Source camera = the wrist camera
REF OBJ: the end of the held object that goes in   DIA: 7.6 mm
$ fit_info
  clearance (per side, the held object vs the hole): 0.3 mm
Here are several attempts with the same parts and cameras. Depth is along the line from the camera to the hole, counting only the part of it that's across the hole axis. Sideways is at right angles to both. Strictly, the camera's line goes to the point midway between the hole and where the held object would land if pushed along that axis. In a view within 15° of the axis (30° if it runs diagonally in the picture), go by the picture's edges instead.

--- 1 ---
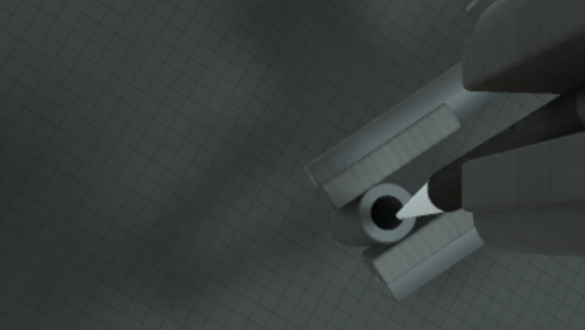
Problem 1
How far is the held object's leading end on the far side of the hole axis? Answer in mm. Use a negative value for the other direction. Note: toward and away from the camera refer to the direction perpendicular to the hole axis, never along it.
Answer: 2.0
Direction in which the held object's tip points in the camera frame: [-0.18, 0.10, 0.98]

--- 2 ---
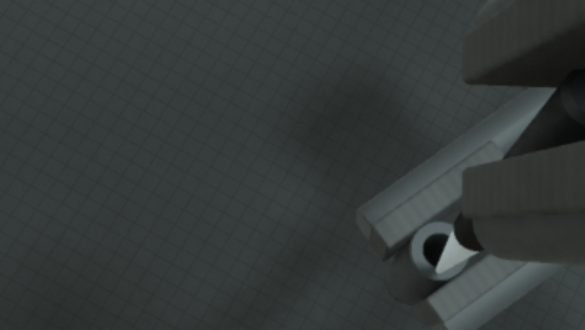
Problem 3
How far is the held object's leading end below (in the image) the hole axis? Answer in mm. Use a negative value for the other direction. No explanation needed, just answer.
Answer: 4.7
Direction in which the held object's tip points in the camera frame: [-0.07, 0.25, 0.97]

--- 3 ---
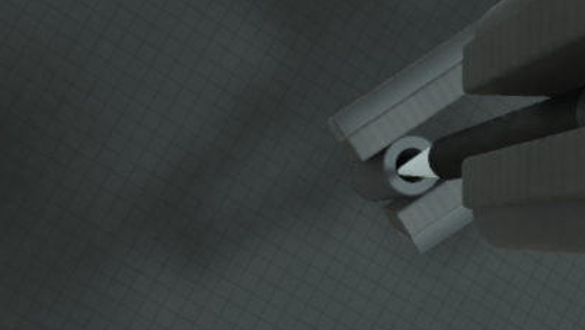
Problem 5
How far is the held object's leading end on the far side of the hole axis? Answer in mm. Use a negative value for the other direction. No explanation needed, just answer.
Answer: -3.4
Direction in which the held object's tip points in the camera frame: [-0.18, -0.02, 0.98]

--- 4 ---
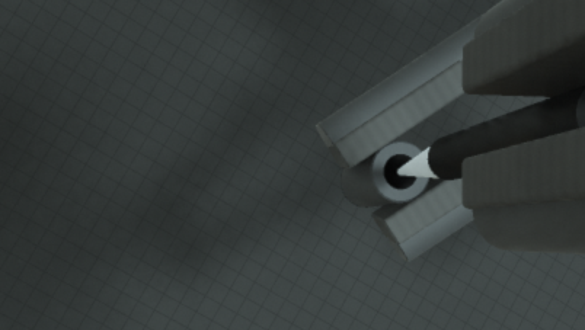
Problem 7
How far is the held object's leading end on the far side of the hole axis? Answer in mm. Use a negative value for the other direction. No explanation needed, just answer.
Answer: 0.0
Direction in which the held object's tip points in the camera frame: [-0.18, -0.02, 0.98]

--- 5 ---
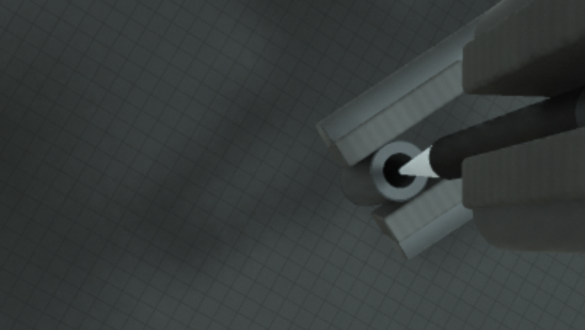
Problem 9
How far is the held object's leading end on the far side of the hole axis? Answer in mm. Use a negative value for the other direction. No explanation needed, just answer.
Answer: 0.1
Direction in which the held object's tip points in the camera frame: [-0.18, -0.03, 0.98]

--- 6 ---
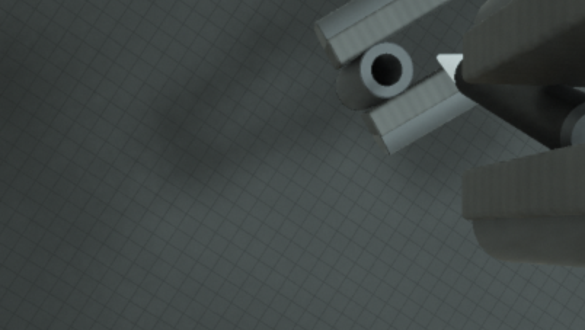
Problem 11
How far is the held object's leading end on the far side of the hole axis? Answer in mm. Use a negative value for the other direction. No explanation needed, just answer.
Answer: 5.3
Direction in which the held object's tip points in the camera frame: [-0.07, -0.33, 0.94]
